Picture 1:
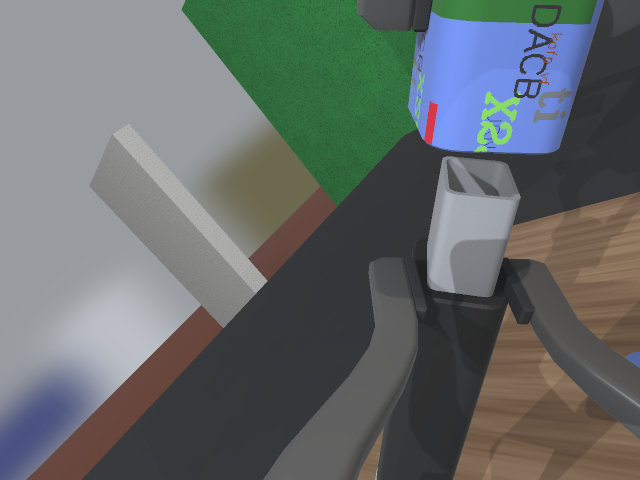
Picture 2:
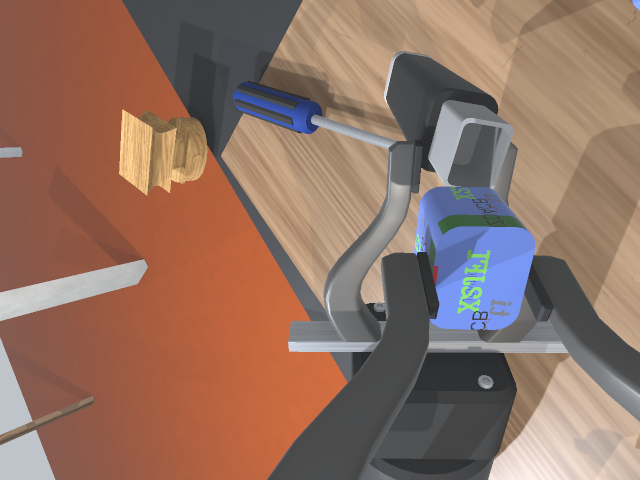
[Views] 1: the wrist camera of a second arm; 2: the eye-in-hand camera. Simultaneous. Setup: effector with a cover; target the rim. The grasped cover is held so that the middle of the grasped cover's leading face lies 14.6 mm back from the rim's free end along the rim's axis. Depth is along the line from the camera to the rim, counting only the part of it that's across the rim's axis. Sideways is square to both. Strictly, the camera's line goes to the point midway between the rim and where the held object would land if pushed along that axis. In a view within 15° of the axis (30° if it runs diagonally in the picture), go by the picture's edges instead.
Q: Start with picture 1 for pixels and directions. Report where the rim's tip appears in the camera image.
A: [478, 176]
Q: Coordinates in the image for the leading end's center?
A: [475, 125]
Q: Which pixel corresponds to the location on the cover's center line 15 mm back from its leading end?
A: [497, 17]
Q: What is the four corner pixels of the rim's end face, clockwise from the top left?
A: [442, 155], [506, 161], [522, 201], [445, 193]
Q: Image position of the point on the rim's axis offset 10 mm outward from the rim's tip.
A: [489, 126]
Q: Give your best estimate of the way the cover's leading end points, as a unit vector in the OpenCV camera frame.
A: [-0.02, 0.85, 0.53]
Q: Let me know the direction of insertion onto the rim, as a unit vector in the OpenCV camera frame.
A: [-0.03, 0.85, 0.53]
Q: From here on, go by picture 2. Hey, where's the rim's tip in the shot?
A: [477, 157]
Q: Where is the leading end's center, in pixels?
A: [455, 233]
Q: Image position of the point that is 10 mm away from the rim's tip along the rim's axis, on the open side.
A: [489, 170]
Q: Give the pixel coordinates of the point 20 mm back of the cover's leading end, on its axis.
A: [477, 278]
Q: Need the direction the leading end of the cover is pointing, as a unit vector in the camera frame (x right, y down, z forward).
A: [0.03, -0.46, 0.89]
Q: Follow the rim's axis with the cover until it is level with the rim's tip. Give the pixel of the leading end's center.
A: [442, 209]
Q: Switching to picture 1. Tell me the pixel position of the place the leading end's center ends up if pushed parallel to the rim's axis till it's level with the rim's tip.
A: [457, 209]
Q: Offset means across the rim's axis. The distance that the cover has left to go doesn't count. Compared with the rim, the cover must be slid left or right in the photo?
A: Right
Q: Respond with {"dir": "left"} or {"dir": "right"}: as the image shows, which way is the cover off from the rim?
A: {"dir": "left"}
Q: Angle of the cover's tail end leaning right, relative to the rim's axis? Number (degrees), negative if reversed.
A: 0
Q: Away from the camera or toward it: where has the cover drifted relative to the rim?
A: Toward it
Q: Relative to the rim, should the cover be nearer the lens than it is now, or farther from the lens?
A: Farther
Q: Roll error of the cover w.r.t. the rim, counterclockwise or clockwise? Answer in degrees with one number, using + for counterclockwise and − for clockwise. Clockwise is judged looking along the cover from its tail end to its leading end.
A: +9
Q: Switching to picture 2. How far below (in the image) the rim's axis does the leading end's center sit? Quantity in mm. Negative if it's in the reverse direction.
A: +14.2
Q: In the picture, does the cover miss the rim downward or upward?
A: It misses downward in the picture.
